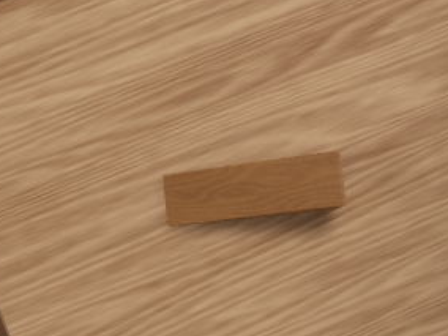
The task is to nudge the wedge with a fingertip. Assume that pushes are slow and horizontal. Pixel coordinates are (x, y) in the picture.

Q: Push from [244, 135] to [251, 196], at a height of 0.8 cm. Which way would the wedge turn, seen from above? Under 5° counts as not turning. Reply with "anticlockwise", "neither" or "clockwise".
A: anticlockwise
